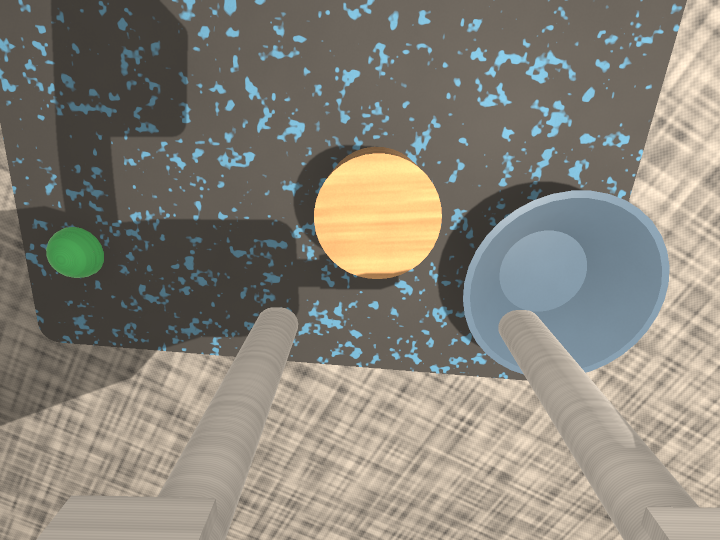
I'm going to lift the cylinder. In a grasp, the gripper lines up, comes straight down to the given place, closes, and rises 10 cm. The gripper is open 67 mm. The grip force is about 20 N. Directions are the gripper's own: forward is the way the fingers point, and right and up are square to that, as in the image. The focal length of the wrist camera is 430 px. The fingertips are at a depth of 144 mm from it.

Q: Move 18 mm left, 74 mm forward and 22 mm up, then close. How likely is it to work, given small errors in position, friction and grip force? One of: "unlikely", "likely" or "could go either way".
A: unlikely

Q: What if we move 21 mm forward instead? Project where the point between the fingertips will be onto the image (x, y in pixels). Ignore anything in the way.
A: (394, 299)

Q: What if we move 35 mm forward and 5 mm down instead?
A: (392, 296)

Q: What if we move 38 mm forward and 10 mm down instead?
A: (391, 304)

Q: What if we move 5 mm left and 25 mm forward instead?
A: (382, 295)

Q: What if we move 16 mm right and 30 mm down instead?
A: (440, 401)

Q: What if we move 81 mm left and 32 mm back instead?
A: (106, 374)

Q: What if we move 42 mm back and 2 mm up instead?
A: (408, 394)

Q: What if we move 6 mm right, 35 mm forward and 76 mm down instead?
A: (400, 435)
